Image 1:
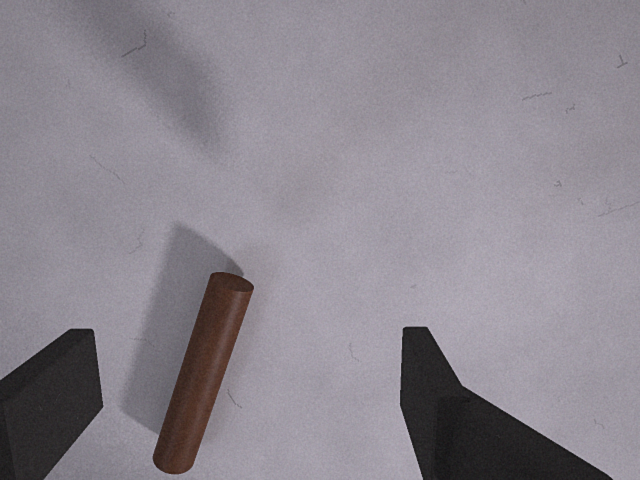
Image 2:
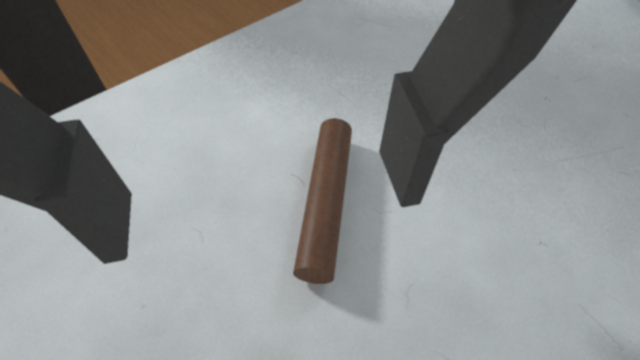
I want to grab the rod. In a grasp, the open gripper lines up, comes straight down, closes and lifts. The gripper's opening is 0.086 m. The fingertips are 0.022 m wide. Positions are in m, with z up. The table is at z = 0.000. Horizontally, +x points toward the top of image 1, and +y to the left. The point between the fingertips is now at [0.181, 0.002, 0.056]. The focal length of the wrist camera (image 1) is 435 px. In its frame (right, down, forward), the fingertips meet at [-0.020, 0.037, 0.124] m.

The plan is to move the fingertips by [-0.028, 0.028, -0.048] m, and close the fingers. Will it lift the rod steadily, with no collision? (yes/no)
yes

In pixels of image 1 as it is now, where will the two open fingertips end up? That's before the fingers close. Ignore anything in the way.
[96, 372] and [307, 371]

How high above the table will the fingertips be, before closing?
0.007 m
